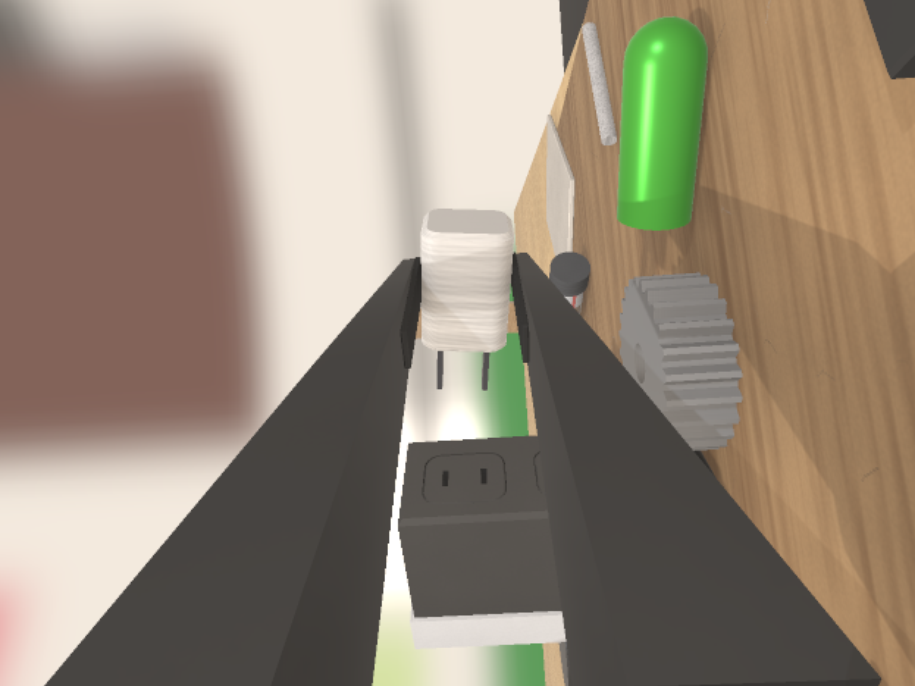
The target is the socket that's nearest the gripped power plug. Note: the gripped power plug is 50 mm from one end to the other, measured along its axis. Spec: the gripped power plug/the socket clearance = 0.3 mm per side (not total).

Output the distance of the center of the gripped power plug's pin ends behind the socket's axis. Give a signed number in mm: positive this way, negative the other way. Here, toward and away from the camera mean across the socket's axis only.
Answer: -6
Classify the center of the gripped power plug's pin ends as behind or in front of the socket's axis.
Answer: In front
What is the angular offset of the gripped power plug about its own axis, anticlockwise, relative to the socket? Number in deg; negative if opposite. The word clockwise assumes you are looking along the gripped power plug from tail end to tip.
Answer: 0
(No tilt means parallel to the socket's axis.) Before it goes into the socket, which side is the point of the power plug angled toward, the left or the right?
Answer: It's angled toward the left.
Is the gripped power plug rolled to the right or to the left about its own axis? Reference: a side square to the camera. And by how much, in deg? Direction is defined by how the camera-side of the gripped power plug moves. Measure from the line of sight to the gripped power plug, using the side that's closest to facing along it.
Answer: Right, 1 deg
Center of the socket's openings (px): (464, 477)
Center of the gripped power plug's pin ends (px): (462, 383)
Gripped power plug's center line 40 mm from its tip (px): (466, 256)
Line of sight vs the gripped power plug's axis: 53 deg
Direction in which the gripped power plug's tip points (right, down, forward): [-0.03, 0.89, 0.46]
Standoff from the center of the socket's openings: 42 mm
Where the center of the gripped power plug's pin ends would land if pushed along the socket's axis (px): (472, 491)
